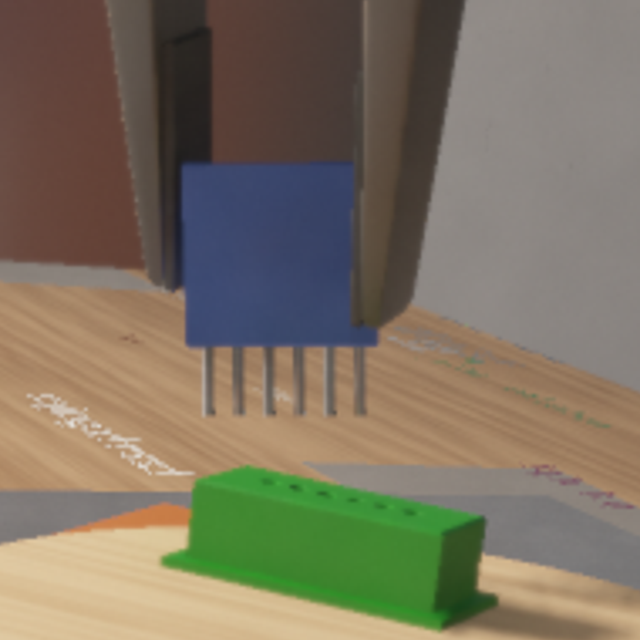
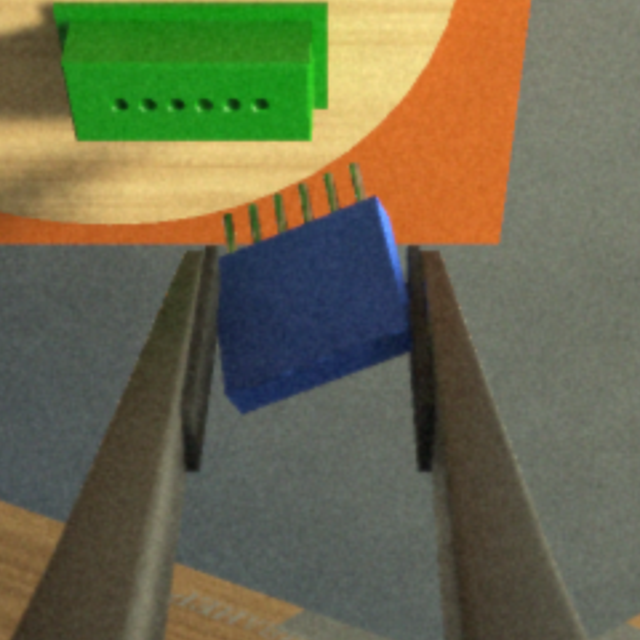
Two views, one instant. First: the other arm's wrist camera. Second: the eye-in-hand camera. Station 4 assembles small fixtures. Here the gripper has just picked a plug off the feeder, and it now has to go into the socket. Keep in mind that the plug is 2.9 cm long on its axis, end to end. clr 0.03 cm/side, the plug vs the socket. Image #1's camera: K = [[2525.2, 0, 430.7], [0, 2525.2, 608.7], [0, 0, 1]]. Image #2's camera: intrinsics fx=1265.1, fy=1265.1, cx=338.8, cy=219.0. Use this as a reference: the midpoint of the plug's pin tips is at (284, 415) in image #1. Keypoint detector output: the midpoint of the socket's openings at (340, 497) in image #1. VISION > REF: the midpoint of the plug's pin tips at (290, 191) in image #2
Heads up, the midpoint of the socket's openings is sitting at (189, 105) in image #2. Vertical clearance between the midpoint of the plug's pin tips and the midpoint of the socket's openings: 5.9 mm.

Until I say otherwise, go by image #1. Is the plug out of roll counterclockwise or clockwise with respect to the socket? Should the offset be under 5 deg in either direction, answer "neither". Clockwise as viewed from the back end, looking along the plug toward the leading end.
Counterclockwise

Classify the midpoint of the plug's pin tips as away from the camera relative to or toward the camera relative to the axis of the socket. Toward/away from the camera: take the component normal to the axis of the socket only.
Away

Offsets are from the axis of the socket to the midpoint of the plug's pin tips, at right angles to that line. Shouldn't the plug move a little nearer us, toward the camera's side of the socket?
Yes

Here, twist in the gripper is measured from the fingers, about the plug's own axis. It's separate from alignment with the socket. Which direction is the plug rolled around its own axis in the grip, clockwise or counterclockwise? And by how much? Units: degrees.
Counterclockwise, 22 deg

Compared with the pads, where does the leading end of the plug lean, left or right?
Right

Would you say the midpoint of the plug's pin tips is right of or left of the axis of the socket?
Left

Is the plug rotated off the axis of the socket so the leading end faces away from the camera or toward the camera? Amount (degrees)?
Toward, 4 deg

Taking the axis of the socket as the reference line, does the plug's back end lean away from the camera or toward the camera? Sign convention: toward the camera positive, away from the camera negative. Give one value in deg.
-4
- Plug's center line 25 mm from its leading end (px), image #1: (280, 196)
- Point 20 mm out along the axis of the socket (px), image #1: (363, 318)
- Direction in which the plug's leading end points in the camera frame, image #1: [0.01, 0.98, 0.17]
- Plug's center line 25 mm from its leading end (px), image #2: (318, 346)
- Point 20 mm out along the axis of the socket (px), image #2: (175, 220)
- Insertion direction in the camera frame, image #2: [0.00, -0.71, 0.70]
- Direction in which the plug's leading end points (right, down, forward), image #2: [-0.15, -0.71, 0.68]
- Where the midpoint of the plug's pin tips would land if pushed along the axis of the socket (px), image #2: (291, 159)
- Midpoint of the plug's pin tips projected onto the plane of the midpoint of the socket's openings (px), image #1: (278, 465)

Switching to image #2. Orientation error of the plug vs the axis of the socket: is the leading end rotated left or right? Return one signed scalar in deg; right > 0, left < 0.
-9

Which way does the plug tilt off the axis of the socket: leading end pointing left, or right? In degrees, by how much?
Left, 9 deg
